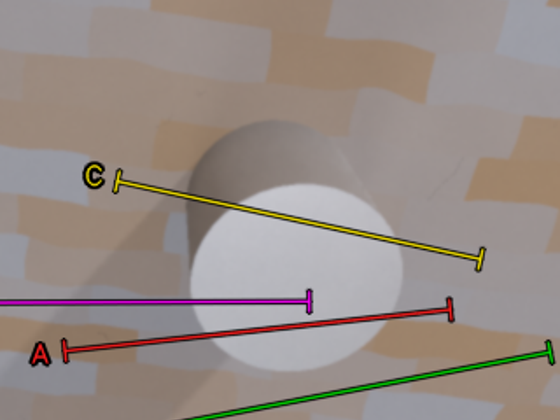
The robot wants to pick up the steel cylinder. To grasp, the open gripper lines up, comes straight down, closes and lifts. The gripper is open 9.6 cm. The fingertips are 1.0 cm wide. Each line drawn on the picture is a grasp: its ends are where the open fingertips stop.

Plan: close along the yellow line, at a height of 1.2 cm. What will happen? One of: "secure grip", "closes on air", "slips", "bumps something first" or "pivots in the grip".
secure grip
